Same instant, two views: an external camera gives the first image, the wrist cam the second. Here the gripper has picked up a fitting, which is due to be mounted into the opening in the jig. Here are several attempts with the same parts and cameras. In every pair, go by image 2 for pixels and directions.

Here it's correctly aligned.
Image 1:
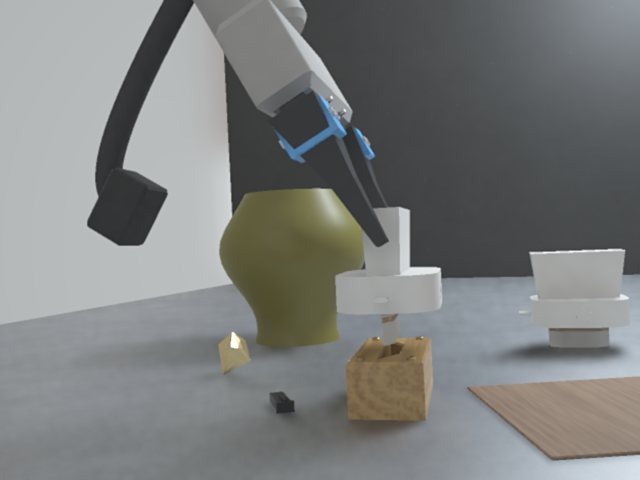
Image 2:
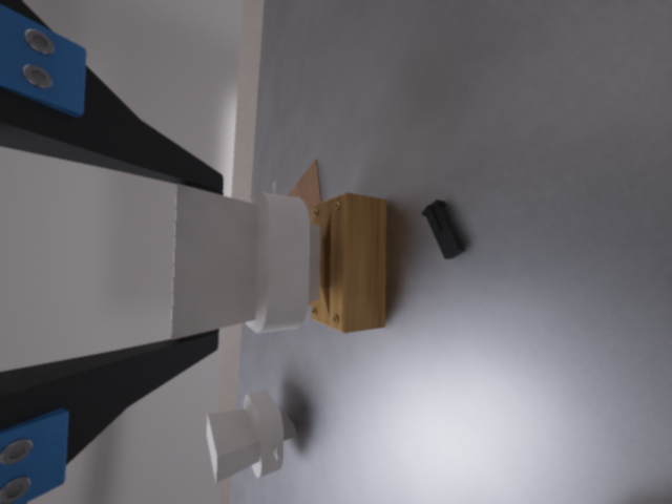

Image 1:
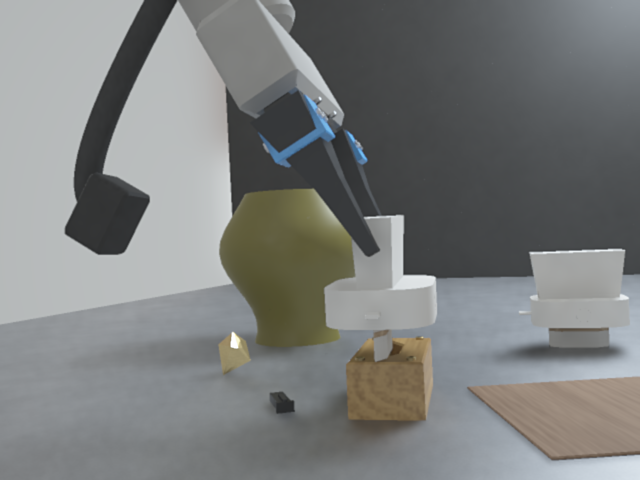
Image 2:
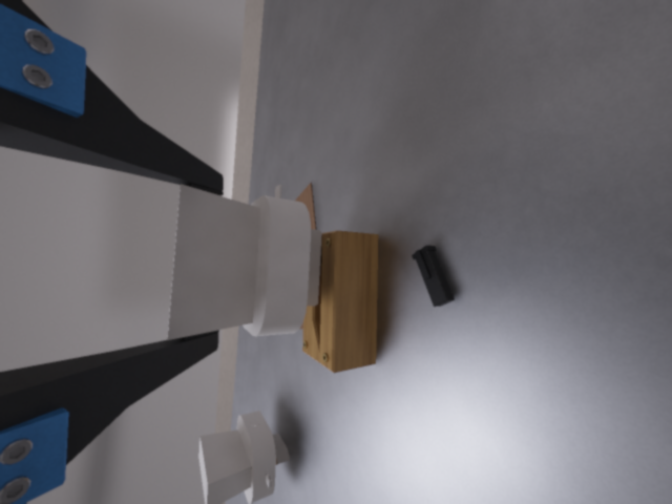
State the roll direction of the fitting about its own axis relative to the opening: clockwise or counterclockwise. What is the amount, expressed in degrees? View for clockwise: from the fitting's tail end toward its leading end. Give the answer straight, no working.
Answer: 0°
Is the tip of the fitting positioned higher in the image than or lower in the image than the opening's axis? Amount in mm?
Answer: higher, 15.0 mm
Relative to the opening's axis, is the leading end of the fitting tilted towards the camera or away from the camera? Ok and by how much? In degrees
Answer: 0°

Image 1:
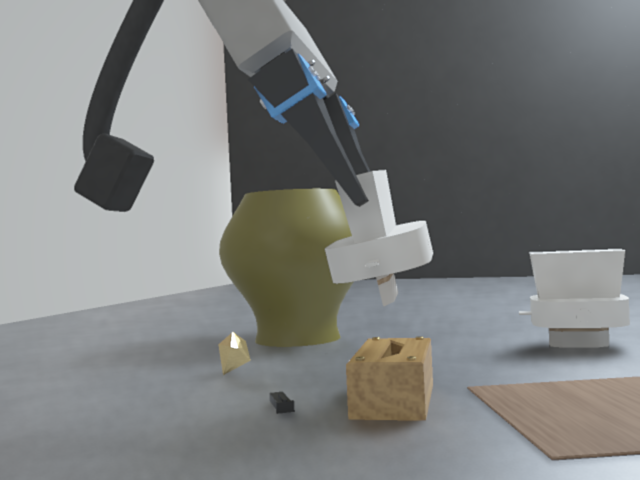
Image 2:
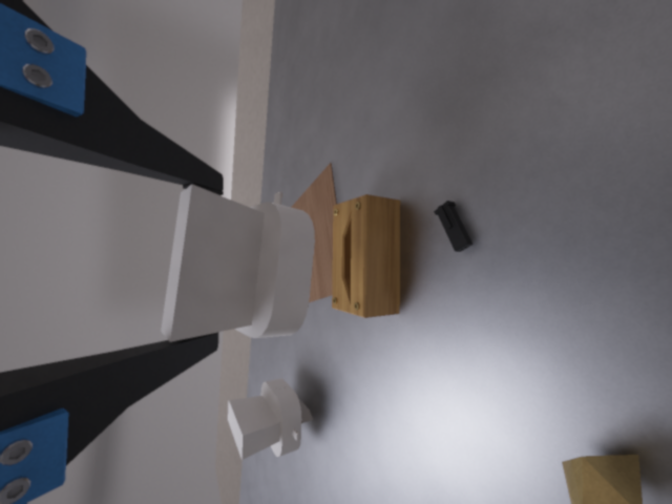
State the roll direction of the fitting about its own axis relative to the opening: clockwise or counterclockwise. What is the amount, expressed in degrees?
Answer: 0°
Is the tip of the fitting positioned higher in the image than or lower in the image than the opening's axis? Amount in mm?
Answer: lower, 9.0 mm
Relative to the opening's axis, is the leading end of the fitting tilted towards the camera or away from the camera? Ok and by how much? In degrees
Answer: away, 10°

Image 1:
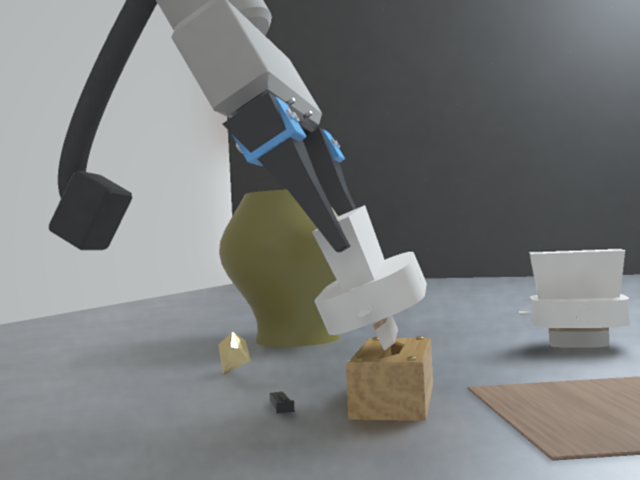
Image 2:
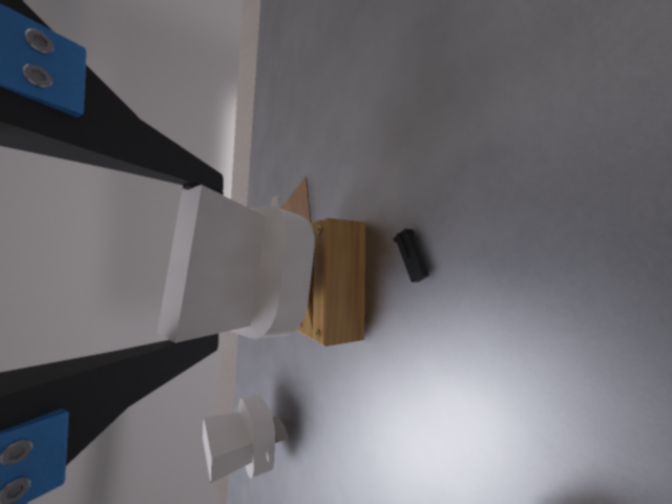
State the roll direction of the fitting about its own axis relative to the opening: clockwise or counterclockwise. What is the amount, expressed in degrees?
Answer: 0°
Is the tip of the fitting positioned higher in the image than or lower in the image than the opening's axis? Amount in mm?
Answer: higher, 2.7 mm
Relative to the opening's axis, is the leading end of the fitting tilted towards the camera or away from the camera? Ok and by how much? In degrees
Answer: away, 20°
